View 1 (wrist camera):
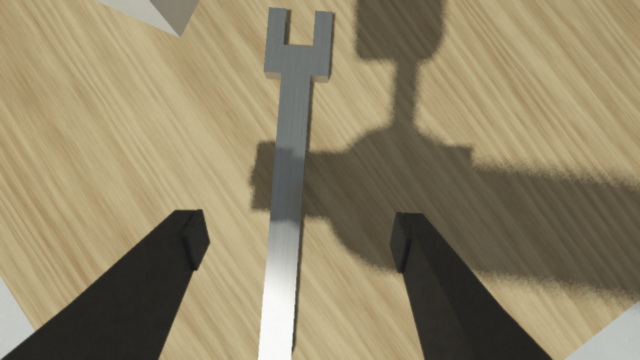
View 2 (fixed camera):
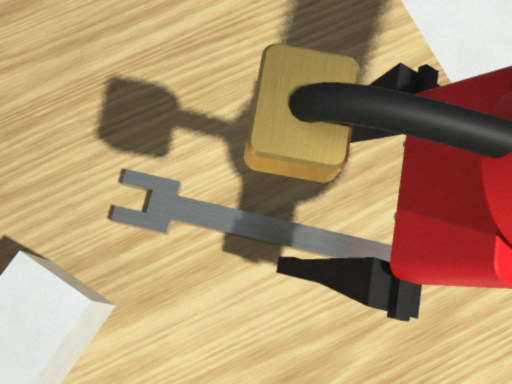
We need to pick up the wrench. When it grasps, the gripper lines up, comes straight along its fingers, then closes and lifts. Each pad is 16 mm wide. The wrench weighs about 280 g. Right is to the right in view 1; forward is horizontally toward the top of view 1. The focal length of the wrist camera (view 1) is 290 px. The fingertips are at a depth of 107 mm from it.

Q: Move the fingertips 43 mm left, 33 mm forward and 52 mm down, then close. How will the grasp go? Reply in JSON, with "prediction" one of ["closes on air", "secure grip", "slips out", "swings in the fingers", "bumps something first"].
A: {"prediction": "bumps something first"}

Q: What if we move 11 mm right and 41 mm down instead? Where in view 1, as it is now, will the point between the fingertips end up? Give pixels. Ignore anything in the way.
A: (325, 219)

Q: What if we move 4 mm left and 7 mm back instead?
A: (289, 245)
